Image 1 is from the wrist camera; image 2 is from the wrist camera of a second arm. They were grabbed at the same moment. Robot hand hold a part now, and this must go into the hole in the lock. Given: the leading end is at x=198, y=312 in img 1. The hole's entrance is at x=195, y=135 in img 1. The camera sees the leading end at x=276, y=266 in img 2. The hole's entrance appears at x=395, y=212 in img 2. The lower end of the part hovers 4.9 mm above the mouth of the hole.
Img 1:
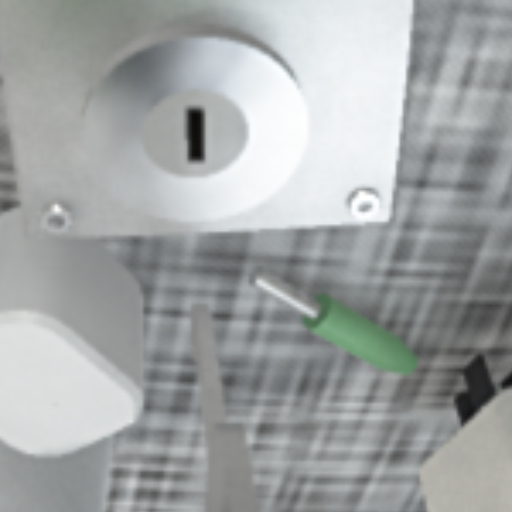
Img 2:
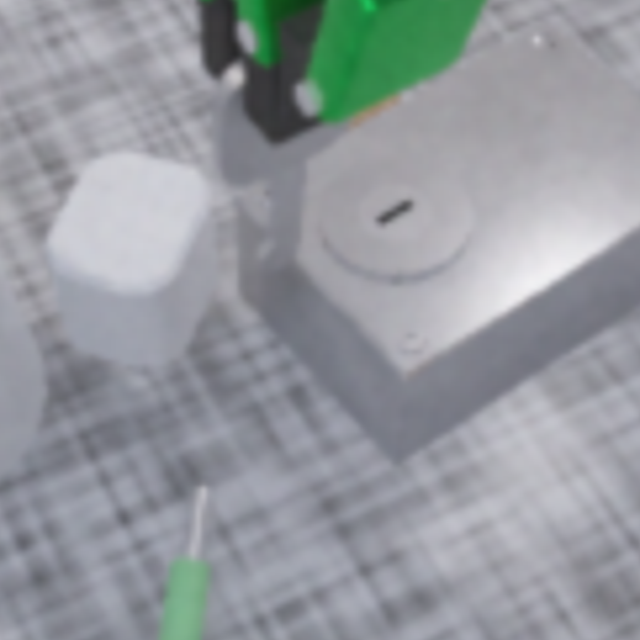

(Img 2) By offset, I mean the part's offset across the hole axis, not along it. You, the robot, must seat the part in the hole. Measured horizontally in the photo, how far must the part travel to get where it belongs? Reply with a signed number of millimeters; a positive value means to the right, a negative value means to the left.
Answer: +22.9 mm
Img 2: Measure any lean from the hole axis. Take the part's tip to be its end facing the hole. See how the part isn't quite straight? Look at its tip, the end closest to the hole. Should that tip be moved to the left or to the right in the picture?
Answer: Right
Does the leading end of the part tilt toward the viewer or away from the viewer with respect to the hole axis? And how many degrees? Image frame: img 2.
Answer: Away, 1°
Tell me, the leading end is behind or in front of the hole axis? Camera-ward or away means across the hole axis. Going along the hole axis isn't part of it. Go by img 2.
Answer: In front
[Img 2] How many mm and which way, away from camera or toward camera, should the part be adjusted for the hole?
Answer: 18.5 mm away from the camera.
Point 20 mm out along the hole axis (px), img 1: x=203, y=229
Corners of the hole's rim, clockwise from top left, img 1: x=186, y=107, x=203, y=106, x=204, y=161, x=187, y=162
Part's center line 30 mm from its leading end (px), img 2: x=283, y=162
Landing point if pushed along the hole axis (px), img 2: x=276, y=282
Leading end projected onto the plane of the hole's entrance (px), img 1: x=196, y=289
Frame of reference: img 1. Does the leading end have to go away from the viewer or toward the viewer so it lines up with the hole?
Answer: Toward
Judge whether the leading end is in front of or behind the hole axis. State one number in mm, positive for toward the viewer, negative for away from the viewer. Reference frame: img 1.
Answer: -29.4
